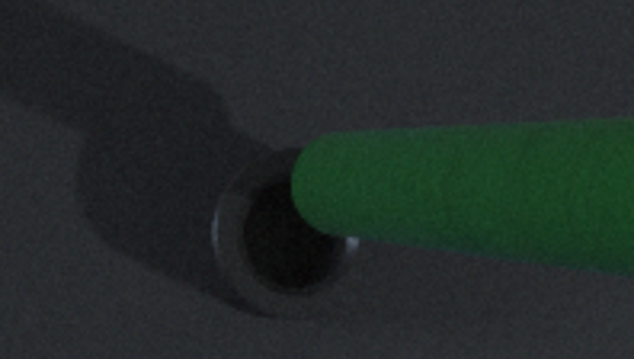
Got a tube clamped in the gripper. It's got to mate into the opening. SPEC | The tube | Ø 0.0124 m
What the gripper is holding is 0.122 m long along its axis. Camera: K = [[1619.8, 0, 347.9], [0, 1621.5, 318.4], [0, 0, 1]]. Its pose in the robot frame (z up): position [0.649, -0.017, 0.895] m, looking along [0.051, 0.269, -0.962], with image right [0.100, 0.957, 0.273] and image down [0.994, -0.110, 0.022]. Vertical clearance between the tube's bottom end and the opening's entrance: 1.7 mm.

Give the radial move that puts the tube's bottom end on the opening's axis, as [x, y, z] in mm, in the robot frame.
[5.4, -5.4, 0.0]
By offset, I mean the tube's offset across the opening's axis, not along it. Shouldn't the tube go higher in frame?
No
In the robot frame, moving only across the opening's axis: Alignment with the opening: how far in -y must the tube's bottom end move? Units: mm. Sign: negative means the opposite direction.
5
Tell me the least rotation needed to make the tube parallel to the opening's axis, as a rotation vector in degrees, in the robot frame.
[3, -4, 0]
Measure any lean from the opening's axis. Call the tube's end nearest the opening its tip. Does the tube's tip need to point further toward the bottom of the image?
Yes
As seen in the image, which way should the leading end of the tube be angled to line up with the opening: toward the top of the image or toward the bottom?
bottom
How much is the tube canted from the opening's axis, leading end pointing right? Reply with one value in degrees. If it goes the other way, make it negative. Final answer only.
-3.0
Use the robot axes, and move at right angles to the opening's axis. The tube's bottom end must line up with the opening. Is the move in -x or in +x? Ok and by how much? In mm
+x, 5 mm
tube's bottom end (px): (341, 183)
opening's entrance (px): (298, 234)
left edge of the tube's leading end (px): (291, 183)
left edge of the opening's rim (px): (245, 233)
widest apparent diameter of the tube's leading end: 104 px
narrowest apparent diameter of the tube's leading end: 98 px
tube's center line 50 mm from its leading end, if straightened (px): (490, 151)
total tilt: 5.1°
